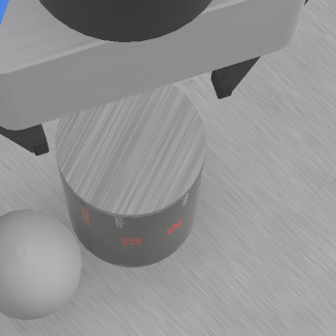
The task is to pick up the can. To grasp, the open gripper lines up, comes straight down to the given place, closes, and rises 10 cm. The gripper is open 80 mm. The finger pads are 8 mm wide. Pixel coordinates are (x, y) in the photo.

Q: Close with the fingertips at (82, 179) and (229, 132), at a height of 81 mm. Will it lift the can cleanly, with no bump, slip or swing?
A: No
